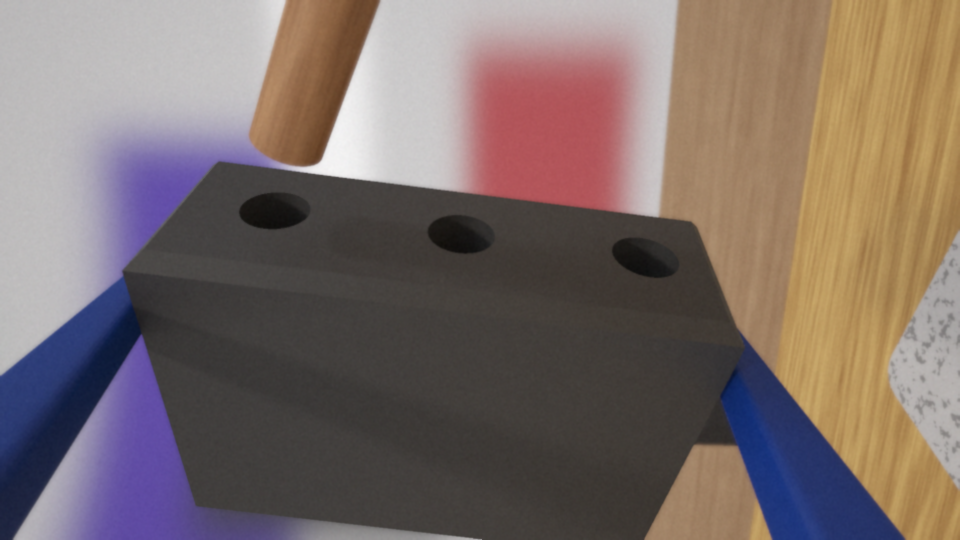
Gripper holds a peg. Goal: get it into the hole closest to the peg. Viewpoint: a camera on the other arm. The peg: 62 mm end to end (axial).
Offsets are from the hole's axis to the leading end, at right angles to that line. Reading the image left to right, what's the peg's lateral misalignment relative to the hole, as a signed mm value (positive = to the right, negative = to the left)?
+2.6 mm
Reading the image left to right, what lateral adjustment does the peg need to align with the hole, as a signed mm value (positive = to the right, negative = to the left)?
-2.6 mm
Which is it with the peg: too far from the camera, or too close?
Too close to the camera, 3.8 mm.
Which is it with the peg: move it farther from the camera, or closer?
Move it farther from the camera, 3.8 mm.
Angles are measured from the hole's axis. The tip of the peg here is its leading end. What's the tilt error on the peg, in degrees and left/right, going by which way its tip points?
19° left
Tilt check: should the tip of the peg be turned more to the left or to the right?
right
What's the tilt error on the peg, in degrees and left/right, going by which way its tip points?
19° left
